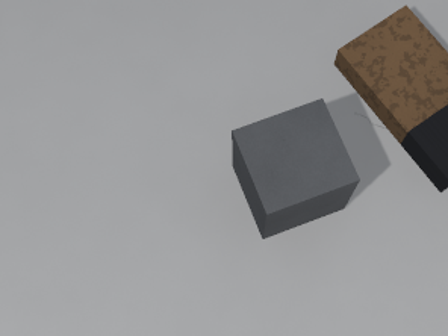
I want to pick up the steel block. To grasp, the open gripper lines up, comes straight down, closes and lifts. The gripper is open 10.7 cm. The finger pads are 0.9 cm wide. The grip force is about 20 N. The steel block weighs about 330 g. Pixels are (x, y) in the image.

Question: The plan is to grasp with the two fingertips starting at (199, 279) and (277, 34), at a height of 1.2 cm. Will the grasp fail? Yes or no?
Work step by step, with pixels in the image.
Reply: Way in: clear.
The fingers overlap it by 2.3 cm from their tips.
They only catch its edge, so the first finger pushes it aside.
Answer: Yes
